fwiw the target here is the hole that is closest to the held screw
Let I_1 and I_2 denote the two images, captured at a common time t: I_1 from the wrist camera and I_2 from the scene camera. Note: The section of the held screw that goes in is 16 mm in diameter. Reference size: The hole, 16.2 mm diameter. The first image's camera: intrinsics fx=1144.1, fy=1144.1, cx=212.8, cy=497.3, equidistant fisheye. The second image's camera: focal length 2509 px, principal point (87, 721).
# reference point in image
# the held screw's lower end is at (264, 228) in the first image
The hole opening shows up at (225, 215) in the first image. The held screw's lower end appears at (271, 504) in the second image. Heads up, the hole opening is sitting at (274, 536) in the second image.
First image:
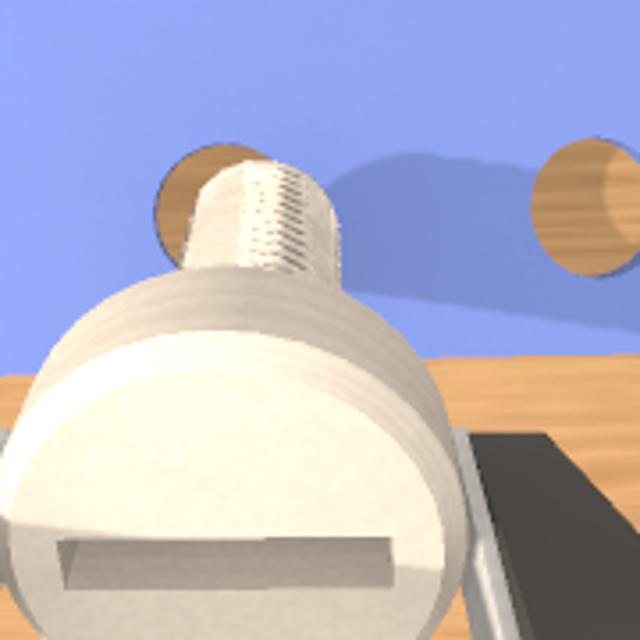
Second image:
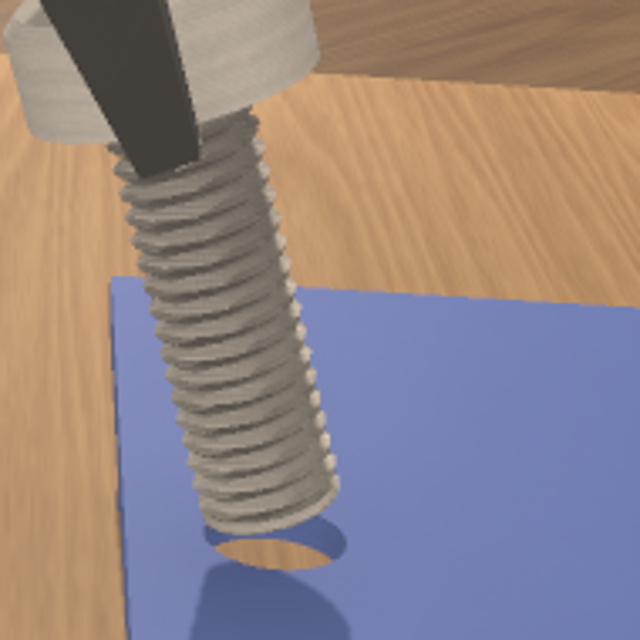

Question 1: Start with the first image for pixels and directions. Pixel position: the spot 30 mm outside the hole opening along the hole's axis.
(212, 225)

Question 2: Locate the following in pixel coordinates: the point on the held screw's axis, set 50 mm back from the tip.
(233, 490)

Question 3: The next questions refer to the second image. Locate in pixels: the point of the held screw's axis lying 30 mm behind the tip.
(210, 247)

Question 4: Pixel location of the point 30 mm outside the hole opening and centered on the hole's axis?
(305, 284)

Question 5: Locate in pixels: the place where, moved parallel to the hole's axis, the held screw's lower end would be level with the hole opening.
(265, 553)

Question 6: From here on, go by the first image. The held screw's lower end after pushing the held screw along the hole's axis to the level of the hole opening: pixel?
(264, 226)

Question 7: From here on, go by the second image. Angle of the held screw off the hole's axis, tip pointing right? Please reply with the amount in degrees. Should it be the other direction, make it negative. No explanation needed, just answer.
18

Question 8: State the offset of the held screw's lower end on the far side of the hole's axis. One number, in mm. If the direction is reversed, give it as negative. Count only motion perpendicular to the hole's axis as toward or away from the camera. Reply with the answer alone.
-4.4

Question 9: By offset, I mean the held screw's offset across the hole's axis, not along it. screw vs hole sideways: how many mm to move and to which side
0.8 mm, right

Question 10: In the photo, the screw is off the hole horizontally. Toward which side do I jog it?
The right side

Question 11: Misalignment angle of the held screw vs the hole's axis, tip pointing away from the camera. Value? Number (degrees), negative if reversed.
-1
